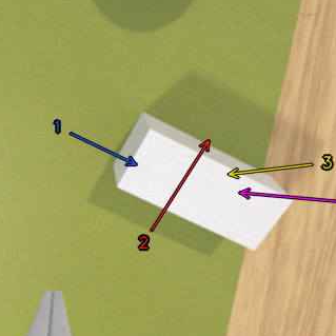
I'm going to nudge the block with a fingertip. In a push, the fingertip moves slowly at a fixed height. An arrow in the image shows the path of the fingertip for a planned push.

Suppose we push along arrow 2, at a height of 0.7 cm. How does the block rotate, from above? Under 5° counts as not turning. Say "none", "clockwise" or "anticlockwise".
clockwise
